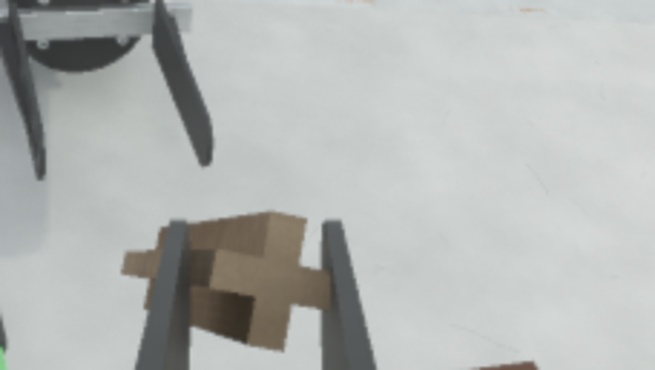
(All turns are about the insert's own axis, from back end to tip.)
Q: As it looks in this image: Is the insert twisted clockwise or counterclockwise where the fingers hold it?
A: clockwise
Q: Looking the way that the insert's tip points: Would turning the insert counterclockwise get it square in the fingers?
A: yes
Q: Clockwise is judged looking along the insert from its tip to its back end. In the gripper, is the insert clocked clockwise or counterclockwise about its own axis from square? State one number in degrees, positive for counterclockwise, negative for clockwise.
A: 11
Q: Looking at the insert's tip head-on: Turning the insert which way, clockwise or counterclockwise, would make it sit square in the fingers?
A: clockwise
